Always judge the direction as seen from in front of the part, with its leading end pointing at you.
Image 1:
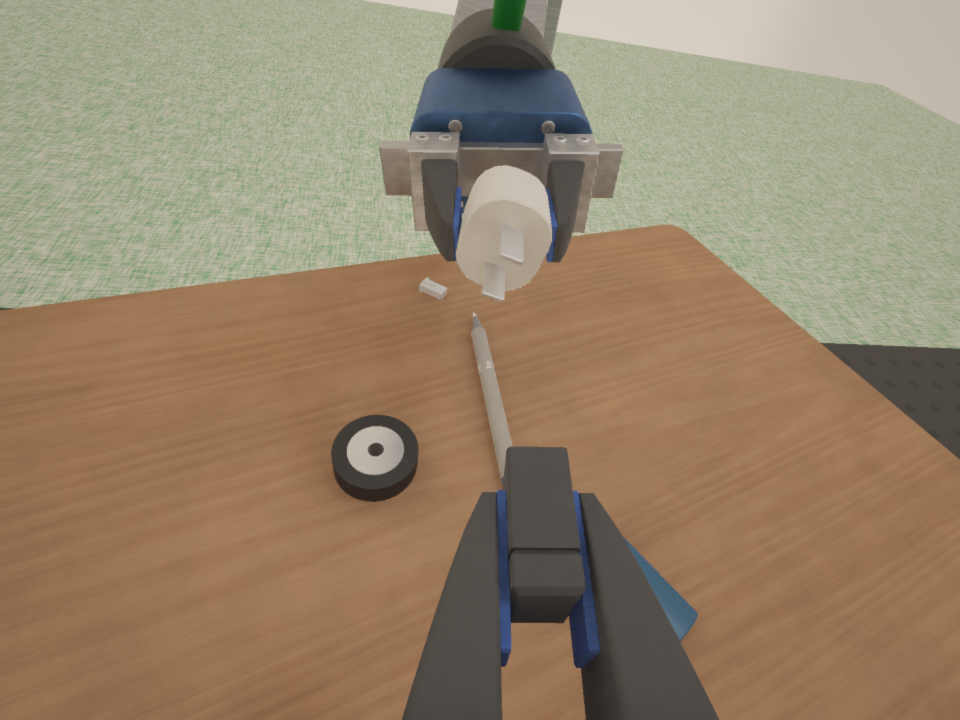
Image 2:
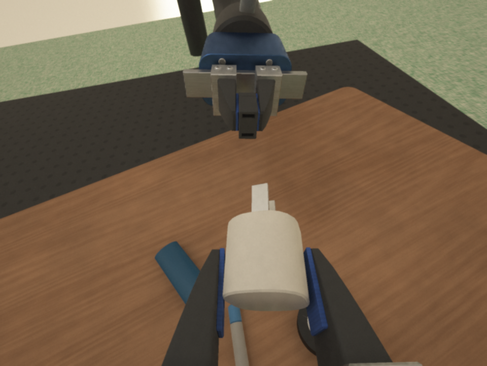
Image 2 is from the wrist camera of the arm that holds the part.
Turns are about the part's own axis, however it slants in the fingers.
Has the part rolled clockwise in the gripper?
yes
